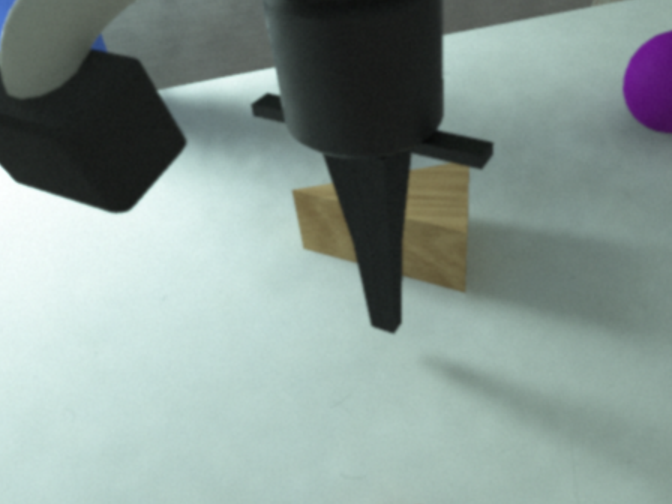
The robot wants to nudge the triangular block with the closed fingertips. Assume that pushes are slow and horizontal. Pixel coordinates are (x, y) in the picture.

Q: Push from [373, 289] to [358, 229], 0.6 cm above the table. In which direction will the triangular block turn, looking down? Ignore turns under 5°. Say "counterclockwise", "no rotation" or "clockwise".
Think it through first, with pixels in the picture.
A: In the picture, it goes mostly up.
The center of mass is at [410, 223]. Projected to the push's height, it's at [411, 243].
The push's line passes left of the center of mass.
Pushing up, left of the center of mass, turns it clockwise.
Answer: clockwise
